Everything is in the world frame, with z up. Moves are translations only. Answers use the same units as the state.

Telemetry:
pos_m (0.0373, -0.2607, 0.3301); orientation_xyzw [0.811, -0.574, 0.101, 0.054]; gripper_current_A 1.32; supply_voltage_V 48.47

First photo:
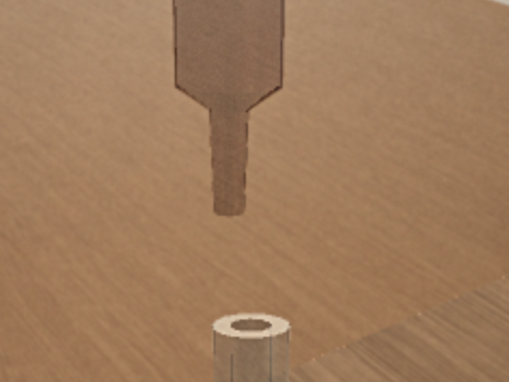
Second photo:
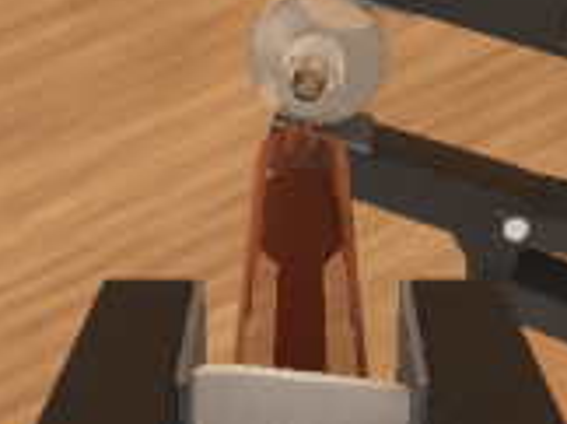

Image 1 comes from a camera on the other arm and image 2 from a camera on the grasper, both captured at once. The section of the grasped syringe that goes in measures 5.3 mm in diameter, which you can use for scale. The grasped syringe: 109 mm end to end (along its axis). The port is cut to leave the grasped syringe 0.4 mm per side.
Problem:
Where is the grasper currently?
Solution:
(0.0373, -0.2607, 0.3301)
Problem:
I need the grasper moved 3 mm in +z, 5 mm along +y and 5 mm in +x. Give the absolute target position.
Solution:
(0.0423, -0.2557, 0.3331)
